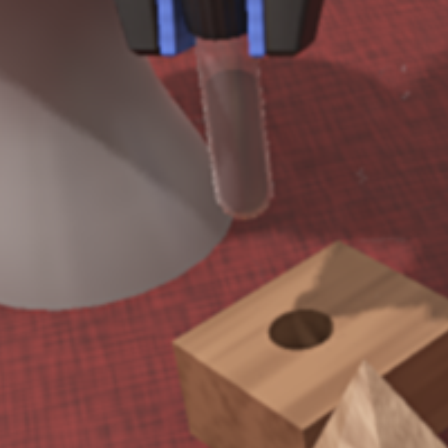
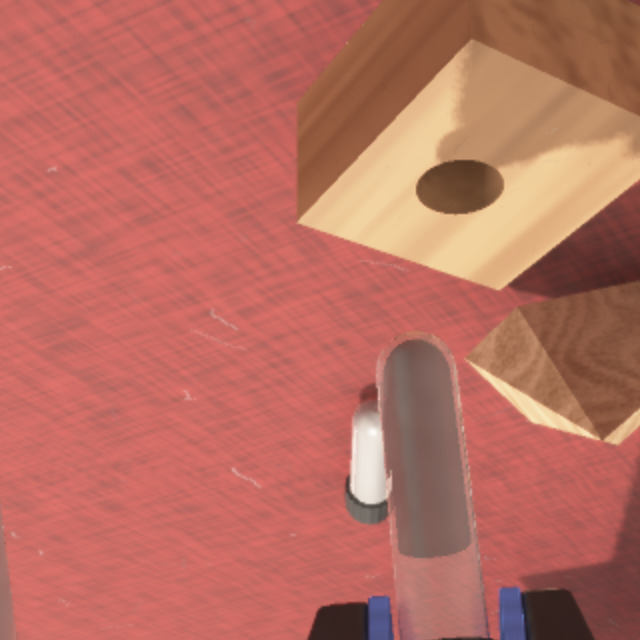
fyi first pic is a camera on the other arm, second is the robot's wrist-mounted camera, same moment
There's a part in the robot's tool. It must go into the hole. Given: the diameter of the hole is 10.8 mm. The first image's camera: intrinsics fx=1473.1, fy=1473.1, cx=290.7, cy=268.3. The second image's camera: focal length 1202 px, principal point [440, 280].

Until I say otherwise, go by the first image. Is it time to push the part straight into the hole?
Not yet. Tilt the part's back end 4.3° to the far side, pivoting on its leading end. Shift the part 6.0 mm right and 3.6 mm to the near side. Then slide it straight in.

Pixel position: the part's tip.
[246, 212]

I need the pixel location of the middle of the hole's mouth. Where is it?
[301, 329]

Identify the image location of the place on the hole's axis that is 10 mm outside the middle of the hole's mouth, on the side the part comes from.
[294, 279]

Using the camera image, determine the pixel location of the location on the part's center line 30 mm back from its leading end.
[226, 46]

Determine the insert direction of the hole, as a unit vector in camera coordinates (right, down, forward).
[0.11, 0.81, 0.58]

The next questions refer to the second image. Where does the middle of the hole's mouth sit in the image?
[460, 187]

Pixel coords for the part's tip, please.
[412, 336]

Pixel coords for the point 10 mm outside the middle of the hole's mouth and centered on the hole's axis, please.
[466, 255]

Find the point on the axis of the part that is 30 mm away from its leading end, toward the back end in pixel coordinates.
[441, 608]

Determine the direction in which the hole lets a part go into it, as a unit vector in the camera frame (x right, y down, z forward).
[-0.06, -0.83, 0.55]

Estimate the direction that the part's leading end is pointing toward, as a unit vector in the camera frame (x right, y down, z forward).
[-0.11, -0.86, 0.49]

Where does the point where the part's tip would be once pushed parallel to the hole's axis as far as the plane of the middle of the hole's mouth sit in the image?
[403, 183]

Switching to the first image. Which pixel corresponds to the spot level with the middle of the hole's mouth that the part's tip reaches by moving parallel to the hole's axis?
[262, 321]
